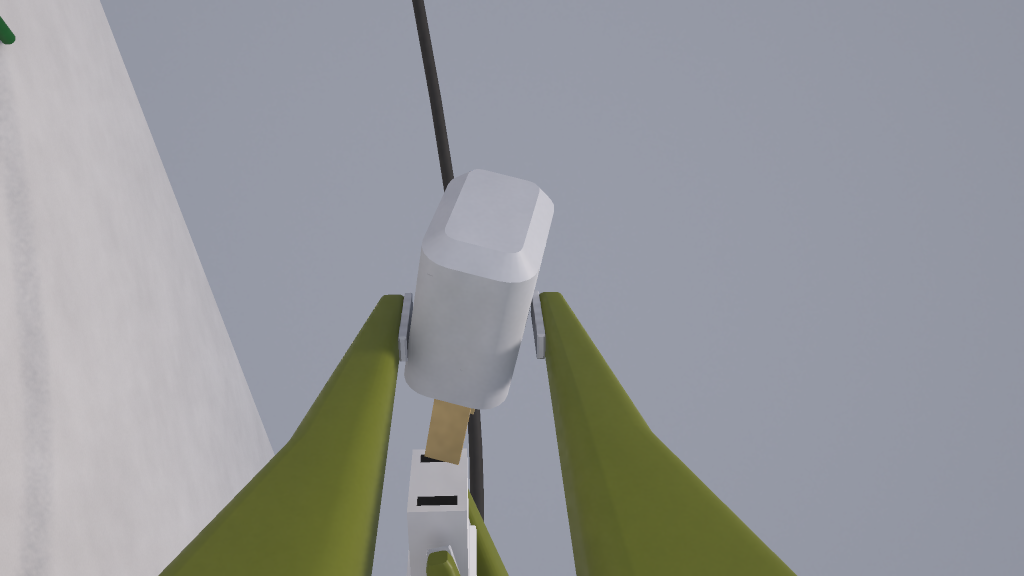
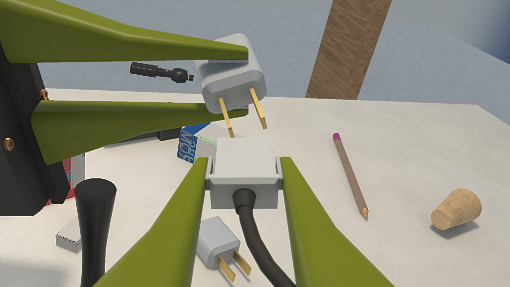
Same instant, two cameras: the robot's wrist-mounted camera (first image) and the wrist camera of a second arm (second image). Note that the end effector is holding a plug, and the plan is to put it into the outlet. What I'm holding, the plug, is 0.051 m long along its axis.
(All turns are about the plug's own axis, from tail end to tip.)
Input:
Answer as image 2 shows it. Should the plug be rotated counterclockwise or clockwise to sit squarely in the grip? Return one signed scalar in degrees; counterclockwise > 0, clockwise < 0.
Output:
-12.8
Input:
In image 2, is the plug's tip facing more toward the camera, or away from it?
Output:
Toward
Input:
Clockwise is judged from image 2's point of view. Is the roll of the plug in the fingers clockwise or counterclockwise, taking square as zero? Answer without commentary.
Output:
Counterclockwise
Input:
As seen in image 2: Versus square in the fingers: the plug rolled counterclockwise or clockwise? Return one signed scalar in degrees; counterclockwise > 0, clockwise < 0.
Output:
+12.8
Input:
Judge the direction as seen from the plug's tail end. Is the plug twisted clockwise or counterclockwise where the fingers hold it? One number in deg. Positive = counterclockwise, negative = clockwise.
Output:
-12.8
